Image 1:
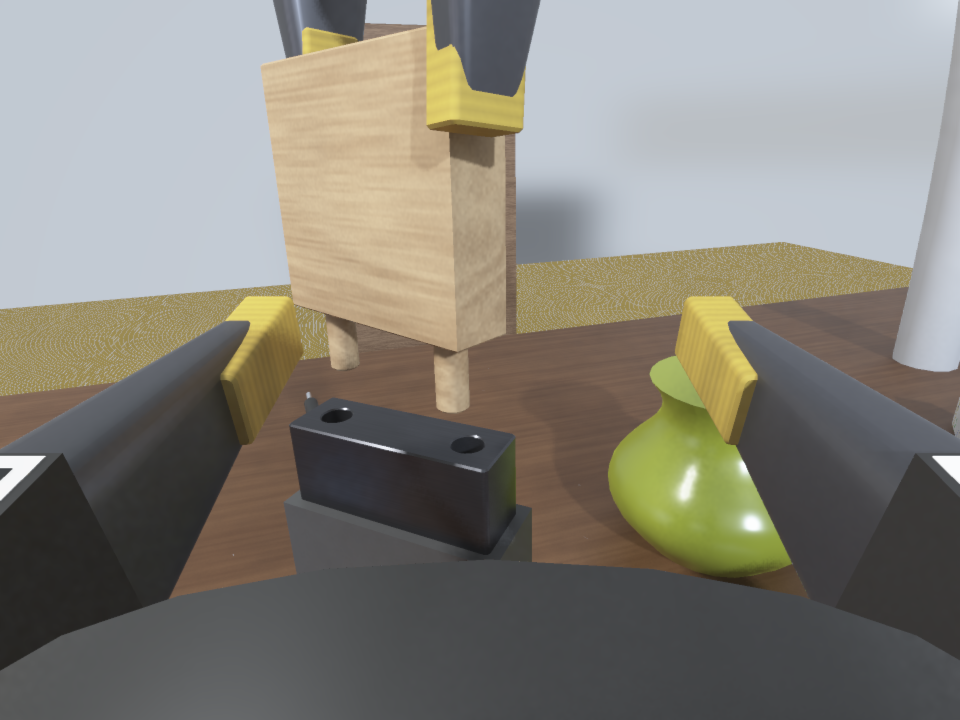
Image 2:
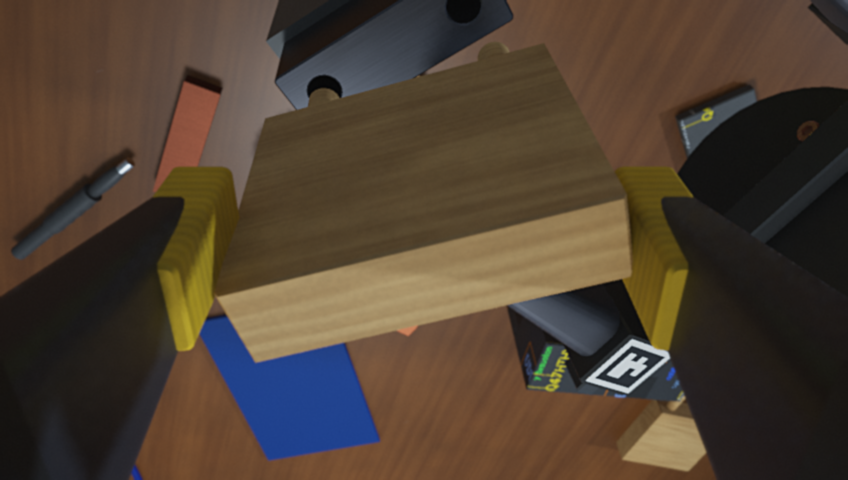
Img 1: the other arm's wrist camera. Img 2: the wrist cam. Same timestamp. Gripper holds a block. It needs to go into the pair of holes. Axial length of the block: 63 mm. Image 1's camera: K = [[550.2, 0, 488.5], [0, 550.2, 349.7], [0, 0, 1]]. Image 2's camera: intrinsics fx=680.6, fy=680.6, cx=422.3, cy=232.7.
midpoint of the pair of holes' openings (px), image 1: (398, 428)
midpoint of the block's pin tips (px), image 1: (394, 385)
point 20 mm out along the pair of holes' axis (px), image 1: (390, 344)
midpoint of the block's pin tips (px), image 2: (407, 79)
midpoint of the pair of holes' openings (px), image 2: (391, 50)
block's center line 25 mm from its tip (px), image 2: (413, 140)
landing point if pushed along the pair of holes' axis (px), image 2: (405, 55)
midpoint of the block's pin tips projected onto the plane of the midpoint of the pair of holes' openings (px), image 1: (399, 435)

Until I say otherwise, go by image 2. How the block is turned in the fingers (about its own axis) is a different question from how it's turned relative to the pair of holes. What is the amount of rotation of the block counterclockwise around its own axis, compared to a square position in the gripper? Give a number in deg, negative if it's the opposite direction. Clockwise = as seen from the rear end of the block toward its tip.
15

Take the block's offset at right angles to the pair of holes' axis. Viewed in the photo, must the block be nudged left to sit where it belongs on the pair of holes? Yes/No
Yes

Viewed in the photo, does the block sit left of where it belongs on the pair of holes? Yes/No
No

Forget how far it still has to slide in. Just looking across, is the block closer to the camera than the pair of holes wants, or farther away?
farther away

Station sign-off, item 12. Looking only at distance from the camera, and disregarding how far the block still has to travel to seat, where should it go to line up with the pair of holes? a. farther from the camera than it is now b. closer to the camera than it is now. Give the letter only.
b

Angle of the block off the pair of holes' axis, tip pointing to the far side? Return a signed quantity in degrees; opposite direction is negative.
1

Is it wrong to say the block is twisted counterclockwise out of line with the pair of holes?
Yes

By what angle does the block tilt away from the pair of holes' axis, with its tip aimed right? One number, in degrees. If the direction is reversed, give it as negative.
1

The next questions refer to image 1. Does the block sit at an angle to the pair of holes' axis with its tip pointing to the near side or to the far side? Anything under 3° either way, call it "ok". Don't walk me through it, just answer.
ok

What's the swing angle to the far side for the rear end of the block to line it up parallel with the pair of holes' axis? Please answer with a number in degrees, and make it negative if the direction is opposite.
-1
